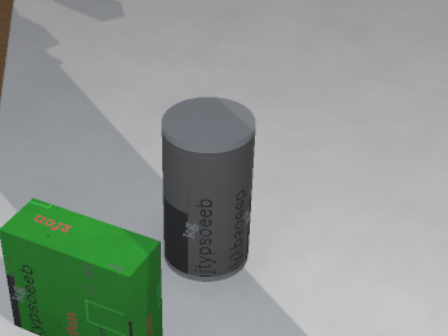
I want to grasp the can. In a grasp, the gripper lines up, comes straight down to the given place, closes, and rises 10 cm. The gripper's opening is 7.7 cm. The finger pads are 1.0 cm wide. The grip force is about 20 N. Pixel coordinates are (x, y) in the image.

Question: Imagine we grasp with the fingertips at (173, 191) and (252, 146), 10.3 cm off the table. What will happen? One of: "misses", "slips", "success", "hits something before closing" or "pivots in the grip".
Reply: hits something before closing
